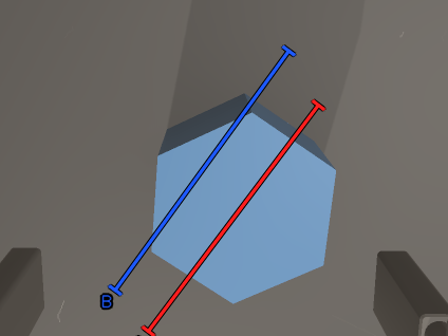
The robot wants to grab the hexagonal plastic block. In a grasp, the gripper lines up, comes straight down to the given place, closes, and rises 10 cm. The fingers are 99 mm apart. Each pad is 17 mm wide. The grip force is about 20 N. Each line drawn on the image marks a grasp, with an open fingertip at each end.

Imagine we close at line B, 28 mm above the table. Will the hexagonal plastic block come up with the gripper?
Yes
